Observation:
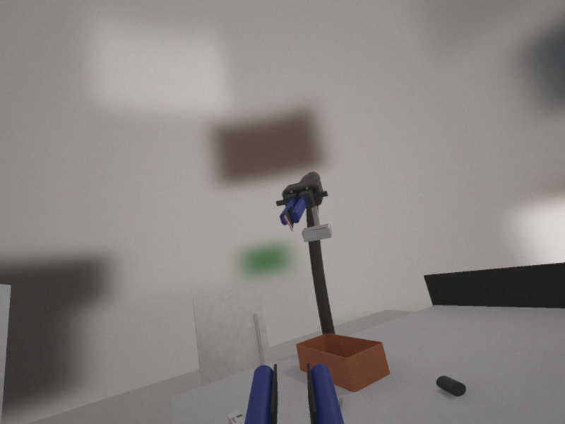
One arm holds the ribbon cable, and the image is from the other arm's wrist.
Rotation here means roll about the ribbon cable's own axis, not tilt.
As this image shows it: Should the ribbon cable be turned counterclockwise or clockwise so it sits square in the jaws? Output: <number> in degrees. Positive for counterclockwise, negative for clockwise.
-11
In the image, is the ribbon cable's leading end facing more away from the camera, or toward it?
toward
